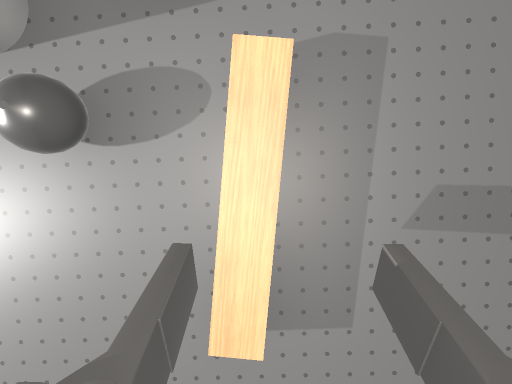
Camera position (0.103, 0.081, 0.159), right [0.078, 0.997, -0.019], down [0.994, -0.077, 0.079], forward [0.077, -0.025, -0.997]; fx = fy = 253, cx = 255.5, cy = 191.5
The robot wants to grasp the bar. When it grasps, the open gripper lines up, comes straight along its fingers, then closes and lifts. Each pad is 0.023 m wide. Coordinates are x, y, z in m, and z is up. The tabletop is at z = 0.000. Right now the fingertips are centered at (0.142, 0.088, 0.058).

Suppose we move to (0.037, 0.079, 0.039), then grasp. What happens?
The fingers miss it, and close on air.

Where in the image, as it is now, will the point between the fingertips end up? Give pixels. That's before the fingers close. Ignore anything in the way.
(244, 25)

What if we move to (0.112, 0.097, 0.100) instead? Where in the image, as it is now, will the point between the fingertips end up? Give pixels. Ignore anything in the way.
(329, 204)

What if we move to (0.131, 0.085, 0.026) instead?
(271, 225)

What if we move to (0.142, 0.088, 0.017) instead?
(278, 240)

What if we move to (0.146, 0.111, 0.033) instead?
(326, 252)
